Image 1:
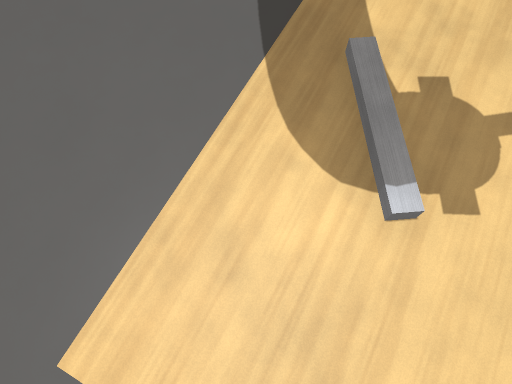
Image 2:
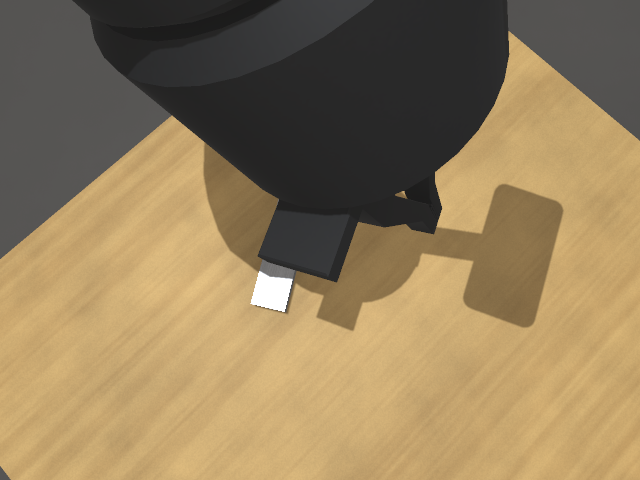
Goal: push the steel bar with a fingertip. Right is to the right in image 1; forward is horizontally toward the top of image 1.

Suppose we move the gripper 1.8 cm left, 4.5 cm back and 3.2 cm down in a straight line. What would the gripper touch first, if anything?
Nothing
